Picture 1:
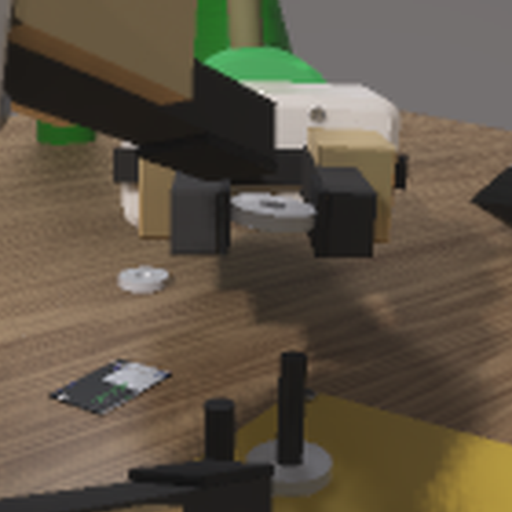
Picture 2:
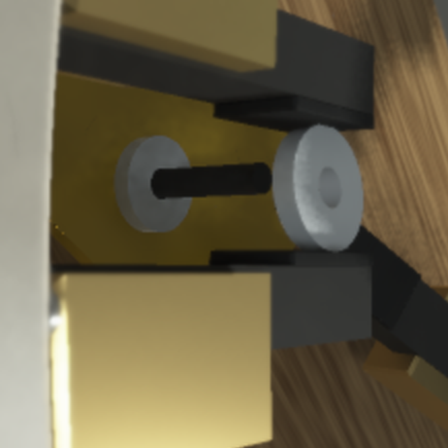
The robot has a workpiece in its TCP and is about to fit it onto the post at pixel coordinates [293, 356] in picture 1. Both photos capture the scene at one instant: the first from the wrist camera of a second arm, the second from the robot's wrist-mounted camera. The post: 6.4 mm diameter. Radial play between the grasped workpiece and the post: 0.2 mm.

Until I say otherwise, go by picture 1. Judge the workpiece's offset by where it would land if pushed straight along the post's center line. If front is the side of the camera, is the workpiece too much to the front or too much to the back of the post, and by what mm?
Too much to the back, 21.7 mm.
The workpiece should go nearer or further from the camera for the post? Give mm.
Nearer, 21.7 mm.
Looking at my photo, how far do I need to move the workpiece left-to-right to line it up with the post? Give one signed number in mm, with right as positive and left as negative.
+6.6 mm
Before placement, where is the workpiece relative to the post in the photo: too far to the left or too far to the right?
It's too far to the left.
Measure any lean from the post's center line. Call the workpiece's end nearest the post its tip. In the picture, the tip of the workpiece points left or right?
left
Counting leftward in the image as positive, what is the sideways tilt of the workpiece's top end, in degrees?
-5°
